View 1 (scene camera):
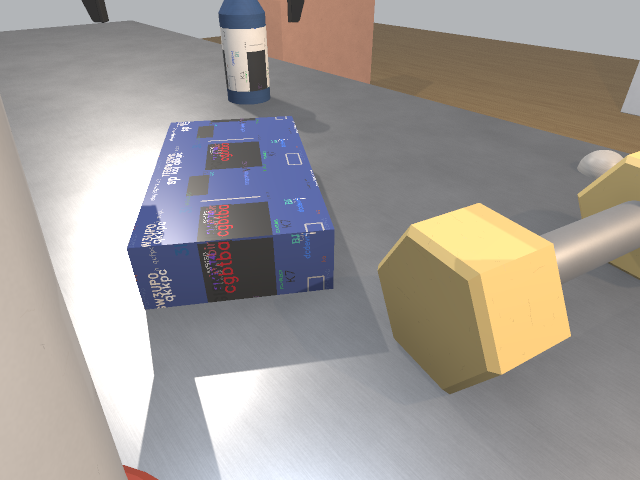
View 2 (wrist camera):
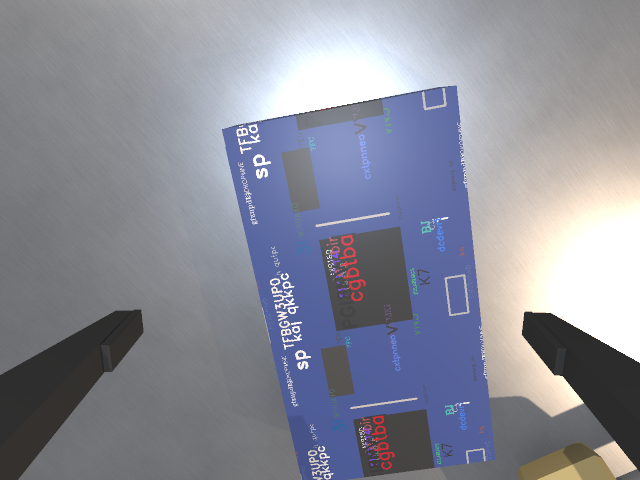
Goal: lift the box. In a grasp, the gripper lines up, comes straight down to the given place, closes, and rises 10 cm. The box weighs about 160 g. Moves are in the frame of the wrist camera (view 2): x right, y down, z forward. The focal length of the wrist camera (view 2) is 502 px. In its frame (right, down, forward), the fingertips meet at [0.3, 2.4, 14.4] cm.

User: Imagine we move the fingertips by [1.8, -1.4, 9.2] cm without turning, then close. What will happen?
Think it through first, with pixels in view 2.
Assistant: Open fingertips: [250, 259] and [482, 259]
Their height above the table: 2.2 cm
Way in: clear.
The fingers overlap it by 1.5 cm from their tips.
Width at the pads: 9.8 cm
Once gripped, the pads press on it about 10° from head-on.
Weight: about 160 g
Center of mass: [367, 293], 1.9 cm horizontally from the middle of where it's gripped
The pads can hold that.
Answer: It's held firmly, and lifts cleanly.

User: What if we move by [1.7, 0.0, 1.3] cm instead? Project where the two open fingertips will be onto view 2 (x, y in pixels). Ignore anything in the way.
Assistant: [211, 314] and [560, 316]

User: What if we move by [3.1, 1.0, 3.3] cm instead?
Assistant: [263, 334] and [573, 336]
